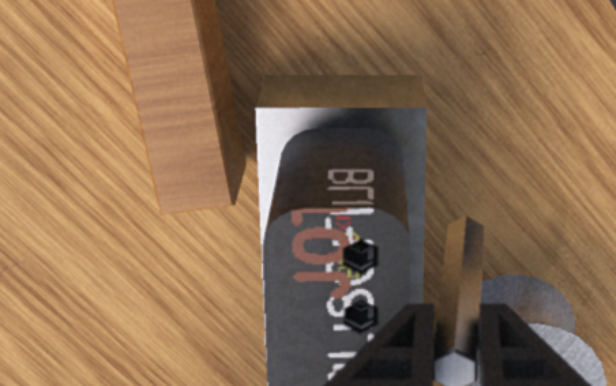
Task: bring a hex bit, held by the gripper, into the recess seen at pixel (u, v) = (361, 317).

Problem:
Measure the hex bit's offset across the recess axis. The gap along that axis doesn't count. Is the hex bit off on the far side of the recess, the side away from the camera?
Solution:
No

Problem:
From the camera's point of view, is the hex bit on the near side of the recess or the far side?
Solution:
The near side.

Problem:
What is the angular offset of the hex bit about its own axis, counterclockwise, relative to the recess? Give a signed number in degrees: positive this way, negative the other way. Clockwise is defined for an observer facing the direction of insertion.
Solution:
1

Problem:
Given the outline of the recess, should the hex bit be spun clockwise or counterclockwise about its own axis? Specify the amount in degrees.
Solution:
1° clockwise

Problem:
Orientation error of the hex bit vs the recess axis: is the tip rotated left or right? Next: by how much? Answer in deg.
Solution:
8° right

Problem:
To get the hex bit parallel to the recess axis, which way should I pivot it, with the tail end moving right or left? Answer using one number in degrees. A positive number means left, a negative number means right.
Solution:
-8

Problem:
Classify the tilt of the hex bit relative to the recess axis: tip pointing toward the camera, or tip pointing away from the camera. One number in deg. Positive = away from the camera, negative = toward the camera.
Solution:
-1

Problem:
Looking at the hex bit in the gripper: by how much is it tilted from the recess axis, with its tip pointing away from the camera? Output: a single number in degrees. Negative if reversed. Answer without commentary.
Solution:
-1
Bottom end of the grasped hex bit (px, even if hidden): (466, 232)
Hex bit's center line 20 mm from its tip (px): (460, 303)
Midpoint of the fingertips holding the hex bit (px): (456, 326)
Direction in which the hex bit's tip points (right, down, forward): [0.06, -0.35, 0.94]
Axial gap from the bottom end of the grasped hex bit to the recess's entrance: 11.9 mm
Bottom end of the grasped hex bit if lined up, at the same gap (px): (360, 357)
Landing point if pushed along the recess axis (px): (460, 199)
